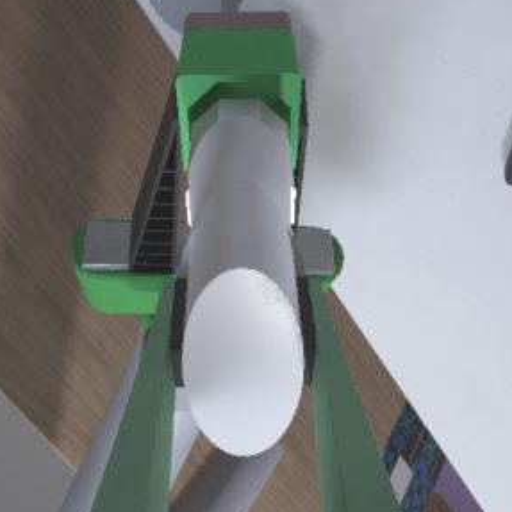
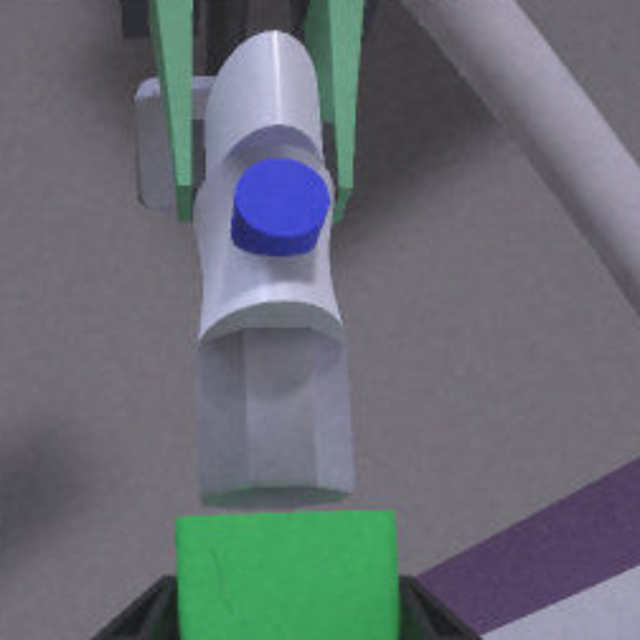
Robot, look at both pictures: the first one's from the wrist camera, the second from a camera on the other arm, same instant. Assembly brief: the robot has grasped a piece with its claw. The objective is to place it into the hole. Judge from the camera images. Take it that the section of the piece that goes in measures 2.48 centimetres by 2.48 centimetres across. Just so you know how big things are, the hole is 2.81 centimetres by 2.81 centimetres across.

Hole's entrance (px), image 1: [239, 126]
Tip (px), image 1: [239, 136]
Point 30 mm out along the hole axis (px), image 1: [240, 199]
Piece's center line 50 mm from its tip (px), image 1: [241, 281]
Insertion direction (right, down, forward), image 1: [0.00, -0.64, 0.77]
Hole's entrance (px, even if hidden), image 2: [276, 526]
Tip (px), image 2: [275, 499]
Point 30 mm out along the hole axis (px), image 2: [268, 352]
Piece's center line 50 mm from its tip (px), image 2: [262, 226]
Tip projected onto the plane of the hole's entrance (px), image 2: [276, 526]
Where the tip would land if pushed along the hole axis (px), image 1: [239, 126]
